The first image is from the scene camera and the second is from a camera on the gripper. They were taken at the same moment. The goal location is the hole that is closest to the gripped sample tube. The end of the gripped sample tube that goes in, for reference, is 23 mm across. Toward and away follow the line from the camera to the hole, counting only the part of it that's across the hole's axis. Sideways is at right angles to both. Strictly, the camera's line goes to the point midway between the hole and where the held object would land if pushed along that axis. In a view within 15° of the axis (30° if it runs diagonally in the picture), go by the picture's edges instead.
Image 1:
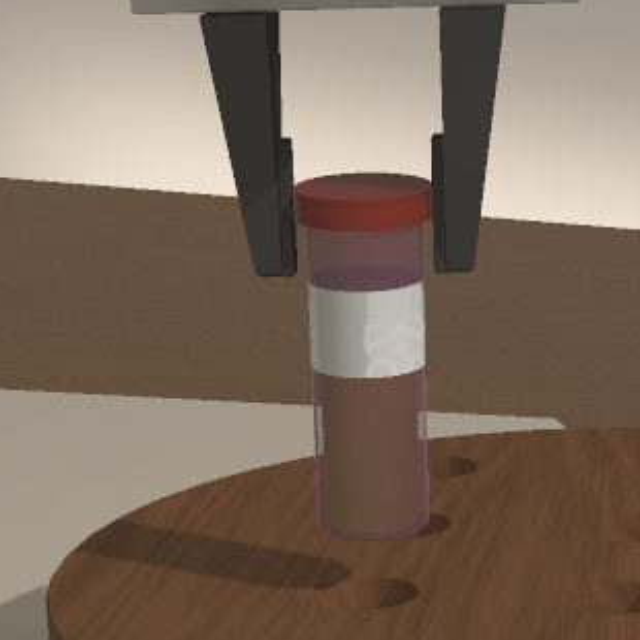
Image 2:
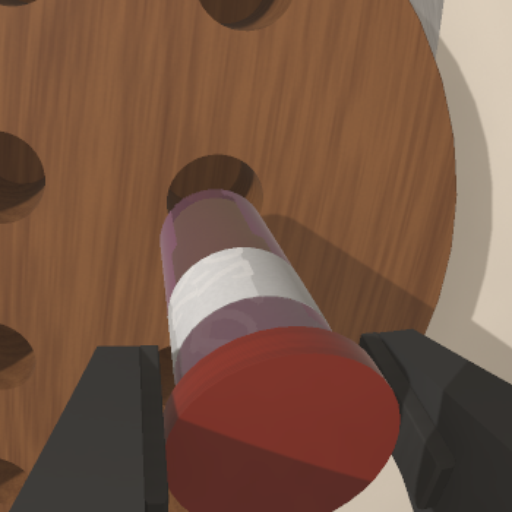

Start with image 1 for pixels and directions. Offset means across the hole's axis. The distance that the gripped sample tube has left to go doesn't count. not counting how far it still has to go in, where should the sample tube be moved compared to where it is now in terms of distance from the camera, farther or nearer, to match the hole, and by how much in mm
nearer, 3.4 mm
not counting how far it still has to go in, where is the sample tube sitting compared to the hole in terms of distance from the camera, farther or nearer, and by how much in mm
farther, 3.4 mm
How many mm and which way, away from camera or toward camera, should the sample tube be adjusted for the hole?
3.4 mm toward the camera.
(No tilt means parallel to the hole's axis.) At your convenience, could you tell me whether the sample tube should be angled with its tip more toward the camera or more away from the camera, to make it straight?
Toward
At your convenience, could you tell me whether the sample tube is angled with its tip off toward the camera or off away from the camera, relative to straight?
Away
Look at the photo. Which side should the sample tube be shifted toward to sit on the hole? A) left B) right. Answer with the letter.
A
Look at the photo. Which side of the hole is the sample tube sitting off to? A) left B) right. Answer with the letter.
B
